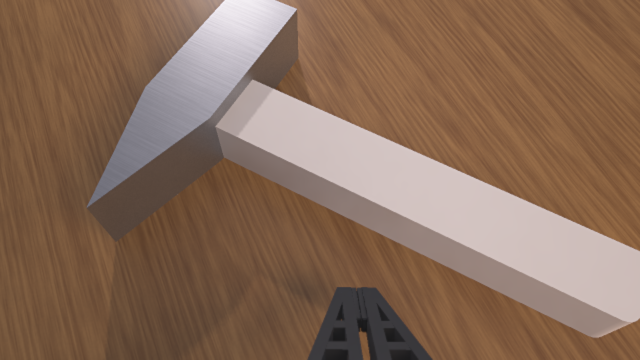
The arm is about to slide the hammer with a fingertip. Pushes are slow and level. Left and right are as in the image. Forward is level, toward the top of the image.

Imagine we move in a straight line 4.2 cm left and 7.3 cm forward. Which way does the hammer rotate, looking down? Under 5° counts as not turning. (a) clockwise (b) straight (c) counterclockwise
c

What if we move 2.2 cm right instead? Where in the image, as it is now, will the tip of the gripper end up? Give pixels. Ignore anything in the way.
(428, 294)

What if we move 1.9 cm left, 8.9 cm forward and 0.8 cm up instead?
(298, 57)

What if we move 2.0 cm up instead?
(362, 271)
